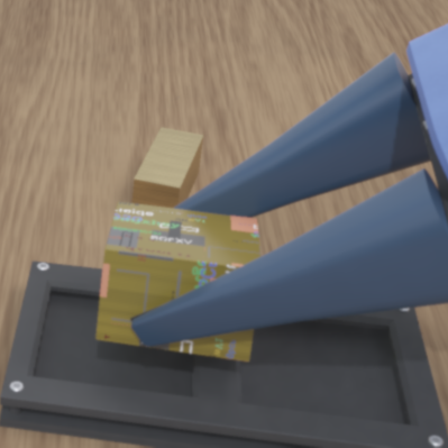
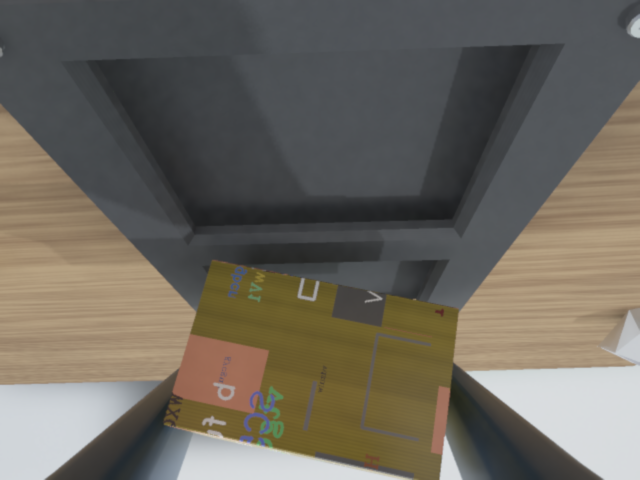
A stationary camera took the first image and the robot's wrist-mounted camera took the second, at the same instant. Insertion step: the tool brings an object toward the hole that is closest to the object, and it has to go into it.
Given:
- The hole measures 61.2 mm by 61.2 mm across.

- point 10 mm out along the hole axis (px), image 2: (328, 328)
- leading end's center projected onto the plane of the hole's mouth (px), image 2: (330, 275)
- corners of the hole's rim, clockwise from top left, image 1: (51, 282), (195, 299), (193, 393), (32, 373)
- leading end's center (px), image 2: (331, 315)
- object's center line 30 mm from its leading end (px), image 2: (307, 428)
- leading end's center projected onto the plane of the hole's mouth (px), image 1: (171, 342)
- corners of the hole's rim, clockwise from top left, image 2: (211, 268), (440, 262), (412, 319), (246, 323)

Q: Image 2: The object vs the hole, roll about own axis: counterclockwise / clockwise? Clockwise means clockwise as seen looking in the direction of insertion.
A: clockwise

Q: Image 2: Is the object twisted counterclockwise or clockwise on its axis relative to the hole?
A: clockwise
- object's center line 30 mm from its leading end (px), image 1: (182, 249)
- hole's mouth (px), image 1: (117, 334)

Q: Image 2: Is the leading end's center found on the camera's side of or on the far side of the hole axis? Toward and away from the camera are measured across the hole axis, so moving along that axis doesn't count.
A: camera's side

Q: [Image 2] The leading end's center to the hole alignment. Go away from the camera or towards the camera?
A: away
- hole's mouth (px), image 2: (327, 297)
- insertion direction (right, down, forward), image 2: [-0.01, -0.92, 0.38]
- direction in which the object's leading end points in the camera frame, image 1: [-0.06, 0.96, 0.28]
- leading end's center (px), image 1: (174, 319)

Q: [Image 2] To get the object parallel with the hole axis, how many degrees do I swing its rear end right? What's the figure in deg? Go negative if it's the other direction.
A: 12

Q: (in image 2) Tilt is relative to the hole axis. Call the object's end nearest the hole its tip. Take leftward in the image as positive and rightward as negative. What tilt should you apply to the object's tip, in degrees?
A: 12°
